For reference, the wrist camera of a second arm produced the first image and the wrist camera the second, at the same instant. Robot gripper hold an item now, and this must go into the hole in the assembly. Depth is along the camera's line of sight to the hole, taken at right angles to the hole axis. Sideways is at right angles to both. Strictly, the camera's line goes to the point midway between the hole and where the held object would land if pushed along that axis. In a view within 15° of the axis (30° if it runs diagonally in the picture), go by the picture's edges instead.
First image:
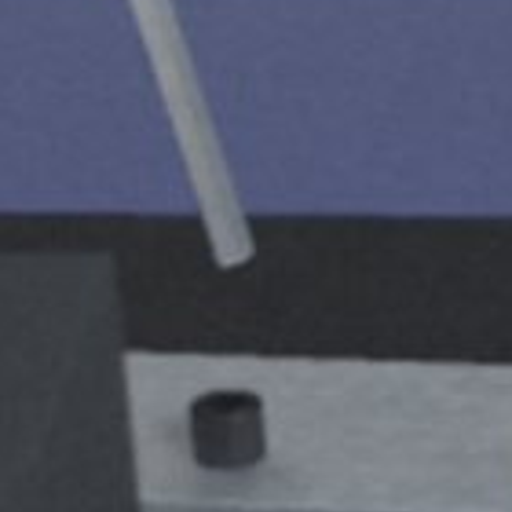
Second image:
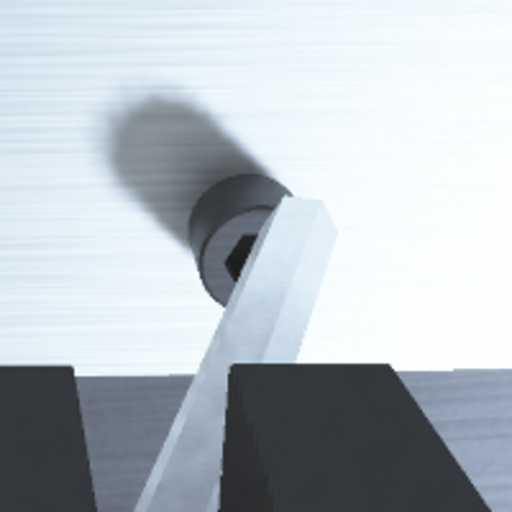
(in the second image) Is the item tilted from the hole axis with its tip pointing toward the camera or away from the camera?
away
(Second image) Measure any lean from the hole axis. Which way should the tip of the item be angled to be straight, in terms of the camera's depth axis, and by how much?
Toward the camera, 12°
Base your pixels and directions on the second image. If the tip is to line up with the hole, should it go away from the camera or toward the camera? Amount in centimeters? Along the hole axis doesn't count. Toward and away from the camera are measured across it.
away, 1.00 cm
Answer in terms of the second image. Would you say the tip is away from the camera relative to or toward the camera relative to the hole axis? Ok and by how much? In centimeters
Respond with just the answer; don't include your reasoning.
toward, 1.00 cm
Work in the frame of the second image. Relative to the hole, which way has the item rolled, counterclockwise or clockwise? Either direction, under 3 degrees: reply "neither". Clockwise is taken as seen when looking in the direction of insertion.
neither
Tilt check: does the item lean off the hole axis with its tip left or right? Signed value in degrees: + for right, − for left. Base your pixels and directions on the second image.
13
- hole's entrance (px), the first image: (225, 402)
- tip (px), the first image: (236, 259)
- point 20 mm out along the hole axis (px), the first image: (215, 275)
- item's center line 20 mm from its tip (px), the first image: (193, 132)
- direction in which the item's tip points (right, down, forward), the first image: [0.28, 0.93, 0.23]
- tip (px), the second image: (300, 228)
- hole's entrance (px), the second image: (258, 262)
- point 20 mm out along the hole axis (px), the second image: (295, 356)
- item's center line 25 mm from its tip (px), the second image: (262, 327)
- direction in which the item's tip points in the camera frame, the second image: [0.25, -0.36, 0.90]
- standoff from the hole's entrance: 1.85 cm
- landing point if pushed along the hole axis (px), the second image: (265, 149)
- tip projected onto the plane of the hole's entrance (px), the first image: (245, 373)
